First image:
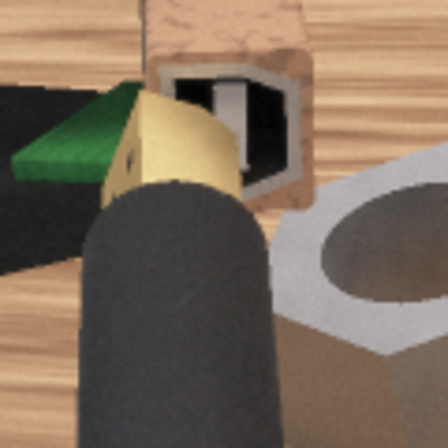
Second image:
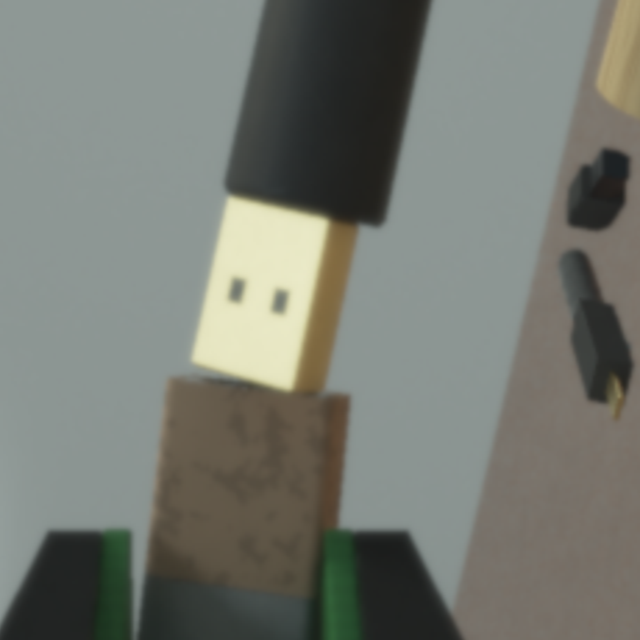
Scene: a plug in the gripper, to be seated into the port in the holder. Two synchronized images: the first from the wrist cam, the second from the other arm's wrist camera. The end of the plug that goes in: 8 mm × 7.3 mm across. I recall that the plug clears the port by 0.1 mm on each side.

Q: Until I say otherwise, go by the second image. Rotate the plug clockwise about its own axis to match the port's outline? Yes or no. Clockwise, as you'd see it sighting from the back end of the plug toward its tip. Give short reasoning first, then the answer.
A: Across its tip, its midline runs from (218, 367) to (315, 395)
Matched to the port, that would run from (211, 367) to (321, 395)
So it's rolled about 20° clockwise
Answer: no
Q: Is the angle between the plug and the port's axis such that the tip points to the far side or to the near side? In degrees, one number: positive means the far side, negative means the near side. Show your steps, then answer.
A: If it were straight, the plug would be seen about 87° from end-on
It's seen about 85° from end-on
Its back end leans 87 - 85 = 2° to the near side, so its tip points to the far side
Answer: 2
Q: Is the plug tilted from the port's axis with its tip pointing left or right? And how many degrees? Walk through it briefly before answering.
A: Tip at (265, 381)
20 mm back along its center line: (326, 100)
If it were straight, that would be at (296, 95)
The difference has a component of 30.8 px right
At about 13.94 px/mm, that's 30.8 / 13.94 = 2.2 mm
Its back end leans asin(2.2 / 20) = 6° that way, so its tip points left
Answer: 6° left
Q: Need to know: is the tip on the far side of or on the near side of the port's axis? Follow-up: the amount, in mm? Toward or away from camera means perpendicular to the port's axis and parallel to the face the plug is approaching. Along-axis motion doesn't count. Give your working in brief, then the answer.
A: The second image: tip at (265, 381), port at (261, 386)
The first image: tip at (172, 150), port at (231, 132)
Let g be the gap along the axis, d the offset away from the second image's camera, and s the offset to the right in the second image
s ≈ 0.3 mm
In the second image it looks 0.4 mm out along the axis: 1.0 g + 0.05 d = 0.4
In the first image it looks -4.1 mm across the axis (right is positive): 1.0 d + 0.05 s = -4.1
Solving: g = 0.6 mm, d = -4.1 mm
Answer: 4.1 mm to the near side
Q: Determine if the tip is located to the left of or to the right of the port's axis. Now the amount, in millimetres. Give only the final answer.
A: 0.3 mm right
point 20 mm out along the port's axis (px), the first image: (249, 276)
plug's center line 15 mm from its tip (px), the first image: (175, 281)
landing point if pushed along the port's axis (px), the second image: (264, 389)
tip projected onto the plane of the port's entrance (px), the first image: (172, 147)
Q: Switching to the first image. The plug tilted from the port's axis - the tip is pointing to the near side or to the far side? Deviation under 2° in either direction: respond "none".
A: near side
